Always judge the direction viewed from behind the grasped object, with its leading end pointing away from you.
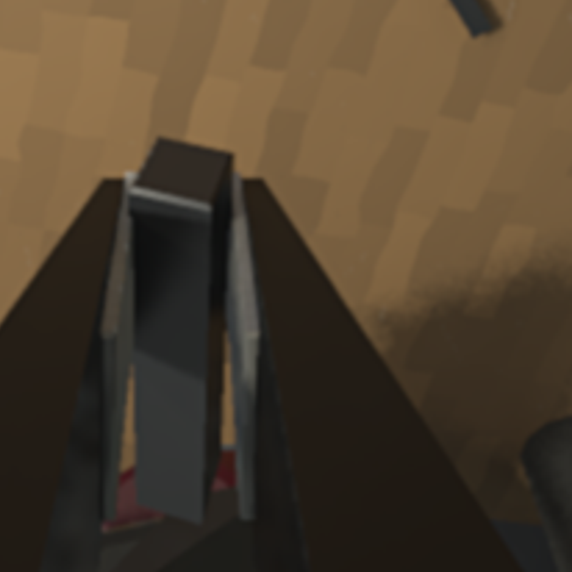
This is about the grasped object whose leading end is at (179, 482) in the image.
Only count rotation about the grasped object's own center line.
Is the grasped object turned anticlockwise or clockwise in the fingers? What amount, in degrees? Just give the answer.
18° clockwise
